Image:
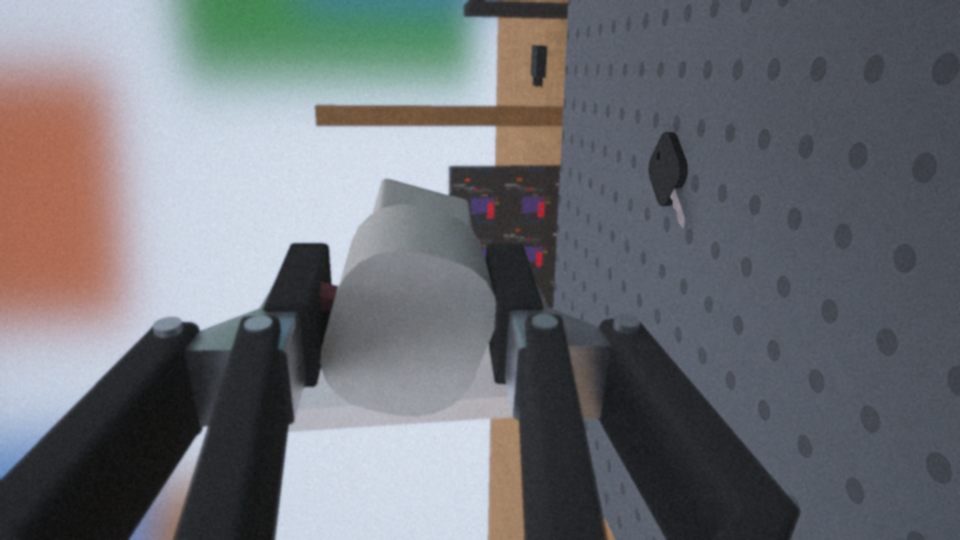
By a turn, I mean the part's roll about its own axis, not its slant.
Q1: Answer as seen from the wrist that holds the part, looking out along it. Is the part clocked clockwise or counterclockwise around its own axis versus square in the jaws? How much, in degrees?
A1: clockwise, 16.0°
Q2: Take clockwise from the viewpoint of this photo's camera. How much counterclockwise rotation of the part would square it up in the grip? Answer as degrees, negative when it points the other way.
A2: 16.0
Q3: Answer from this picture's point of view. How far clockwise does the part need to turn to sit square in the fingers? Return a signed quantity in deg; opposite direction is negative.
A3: -16.0
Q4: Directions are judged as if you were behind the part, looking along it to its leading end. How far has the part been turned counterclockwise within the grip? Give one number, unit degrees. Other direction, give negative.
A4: -16.0
